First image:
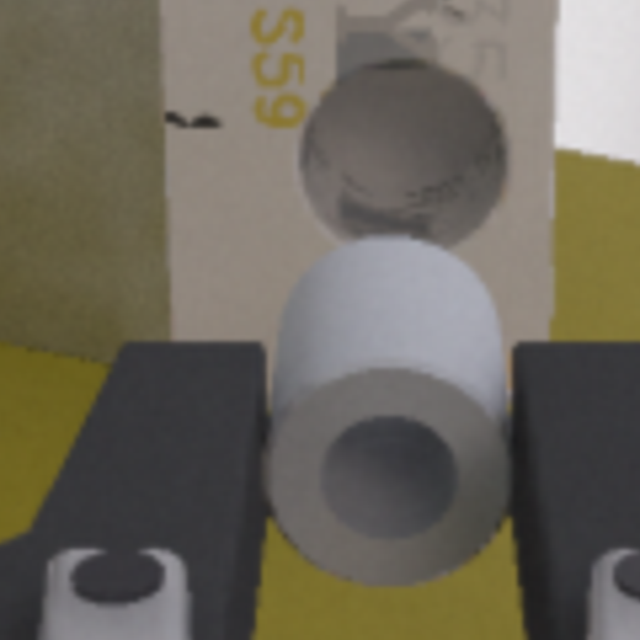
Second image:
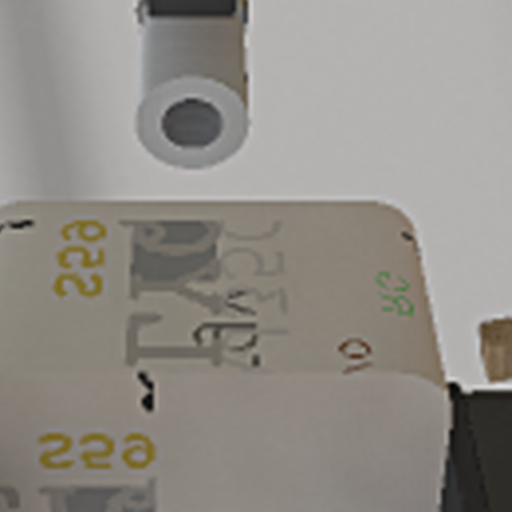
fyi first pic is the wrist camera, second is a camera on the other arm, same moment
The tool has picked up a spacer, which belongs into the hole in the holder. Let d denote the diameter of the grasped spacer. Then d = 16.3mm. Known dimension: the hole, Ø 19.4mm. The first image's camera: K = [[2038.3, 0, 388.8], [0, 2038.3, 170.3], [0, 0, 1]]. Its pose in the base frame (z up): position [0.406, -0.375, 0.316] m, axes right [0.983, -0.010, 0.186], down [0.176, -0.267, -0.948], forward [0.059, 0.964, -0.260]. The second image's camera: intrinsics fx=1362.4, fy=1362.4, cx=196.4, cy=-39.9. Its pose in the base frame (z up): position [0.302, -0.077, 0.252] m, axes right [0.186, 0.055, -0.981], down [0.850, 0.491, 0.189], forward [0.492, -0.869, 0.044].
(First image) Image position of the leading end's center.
[389, 340]
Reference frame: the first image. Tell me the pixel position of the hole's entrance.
[403, 164]
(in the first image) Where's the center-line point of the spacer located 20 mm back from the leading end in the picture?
[389, 464]
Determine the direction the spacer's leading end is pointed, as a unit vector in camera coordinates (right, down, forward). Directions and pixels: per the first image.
[0.00, -0.32, 0.95]
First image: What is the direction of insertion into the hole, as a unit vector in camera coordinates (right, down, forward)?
[0.00, -0.32, 0.95]
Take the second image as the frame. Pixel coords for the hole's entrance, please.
[192, 346]
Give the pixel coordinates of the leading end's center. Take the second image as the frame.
[192, 124]
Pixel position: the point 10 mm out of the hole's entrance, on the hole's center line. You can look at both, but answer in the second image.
[192, 285]
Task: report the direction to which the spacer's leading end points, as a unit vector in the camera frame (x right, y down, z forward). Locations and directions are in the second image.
[0.00, 0.50, -0.87]
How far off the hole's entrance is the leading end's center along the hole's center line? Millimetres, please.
41.2 mm
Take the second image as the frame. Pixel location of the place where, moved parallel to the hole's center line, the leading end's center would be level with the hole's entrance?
[191, 338]
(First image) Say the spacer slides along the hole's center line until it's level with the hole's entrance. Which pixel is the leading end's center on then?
[389, 162]
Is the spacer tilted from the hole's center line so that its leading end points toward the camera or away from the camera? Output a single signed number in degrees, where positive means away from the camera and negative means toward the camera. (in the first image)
0.0
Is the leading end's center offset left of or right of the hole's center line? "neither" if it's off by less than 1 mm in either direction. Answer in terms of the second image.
neither
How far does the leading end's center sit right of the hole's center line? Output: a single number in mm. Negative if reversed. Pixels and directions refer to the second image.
-0.1
